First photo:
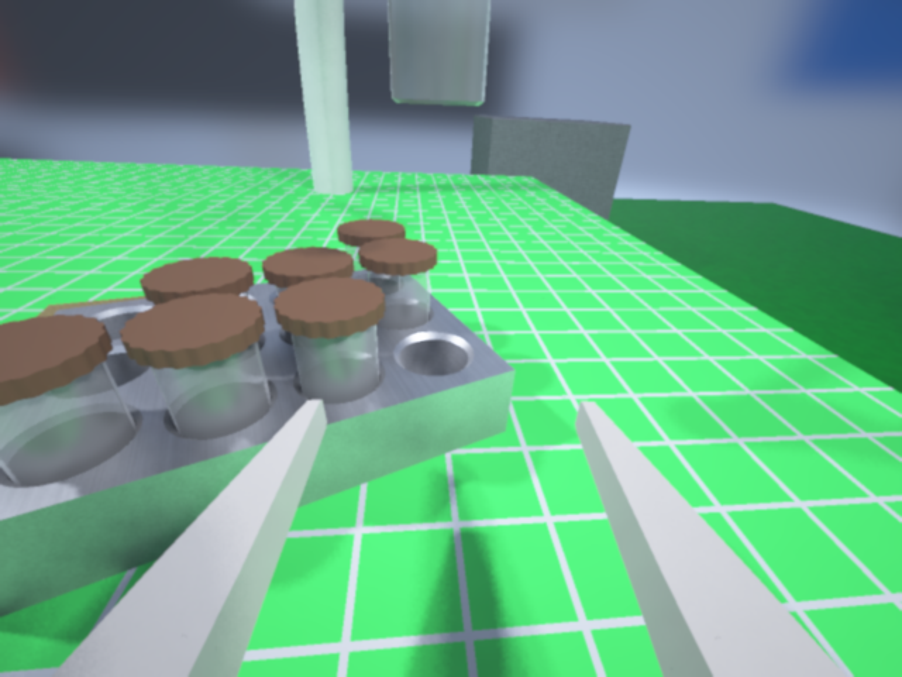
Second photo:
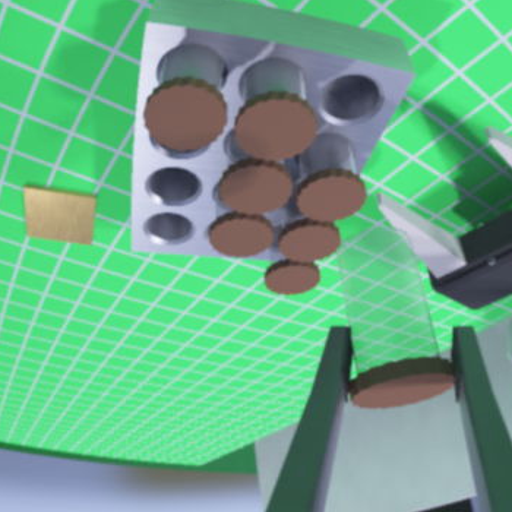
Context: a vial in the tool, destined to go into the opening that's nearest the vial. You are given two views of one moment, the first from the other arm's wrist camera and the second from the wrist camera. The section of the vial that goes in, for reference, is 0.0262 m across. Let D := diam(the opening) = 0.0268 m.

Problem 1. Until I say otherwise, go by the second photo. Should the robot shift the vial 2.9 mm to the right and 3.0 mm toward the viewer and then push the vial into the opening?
Not yet. That move goes the wrong way. Shift the vial 2.9 mm to the right and 3.0 mm away from the viewer. Then push it straight in.
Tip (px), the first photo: [438, 103]
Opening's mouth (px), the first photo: [434, 352]
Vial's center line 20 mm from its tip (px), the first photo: [439, 13]
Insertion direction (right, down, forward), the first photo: [-0.04, 0.86, 0.51]
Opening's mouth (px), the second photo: [350, 100]
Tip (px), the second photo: [373, 246]
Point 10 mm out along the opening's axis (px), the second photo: [353, 114]
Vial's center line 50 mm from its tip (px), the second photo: [402, 384]
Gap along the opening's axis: 81.9 mm
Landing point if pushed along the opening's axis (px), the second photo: [343, 97]
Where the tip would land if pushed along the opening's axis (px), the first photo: [432, 346]
